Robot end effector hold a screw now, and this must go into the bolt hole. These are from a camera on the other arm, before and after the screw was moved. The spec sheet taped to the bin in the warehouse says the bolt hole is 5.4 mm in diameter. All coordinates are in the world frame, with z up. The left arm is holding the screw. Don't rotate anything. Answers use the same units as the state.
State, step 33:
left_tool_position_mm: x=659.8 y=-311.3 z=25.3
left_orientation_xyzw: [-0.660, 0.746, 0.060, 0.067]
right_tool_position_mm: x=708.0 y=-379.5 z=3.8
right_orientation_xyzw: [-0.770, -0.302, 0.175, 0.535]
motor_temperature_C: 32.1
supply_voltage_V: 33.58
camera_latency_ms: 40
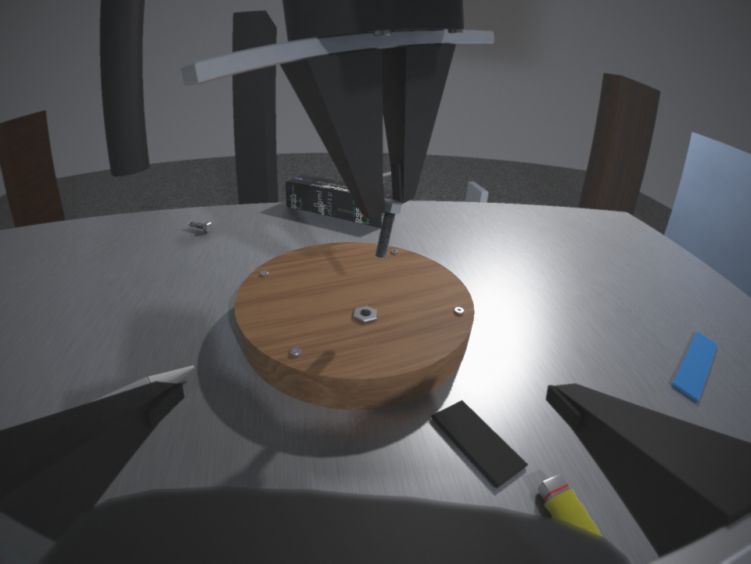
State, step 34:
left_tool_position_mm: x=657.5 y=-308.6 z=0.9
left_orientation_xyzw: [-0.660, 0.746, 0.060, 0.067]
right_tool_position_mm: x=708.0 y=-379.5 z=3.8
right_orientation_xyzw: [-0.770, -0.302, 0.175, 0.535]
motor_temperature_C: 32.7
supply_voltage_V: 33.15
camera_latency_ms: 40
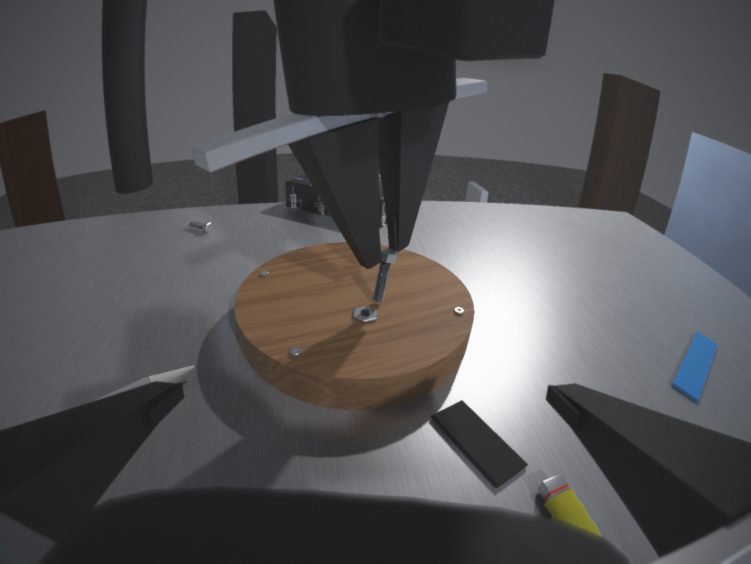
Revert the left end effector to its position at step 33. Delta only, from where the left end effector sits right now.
x=2.3 y=-2.7 z=24.4
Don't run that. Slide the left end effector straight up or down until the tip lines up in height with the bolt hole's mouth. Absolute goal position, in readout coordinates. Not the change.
x=657.5 y=-308.6 z=0.3
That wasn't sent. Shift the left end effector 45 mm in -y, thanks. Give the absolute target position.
x=657.5 y=-353.6 z=0.9
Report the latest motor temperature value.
32.7 C
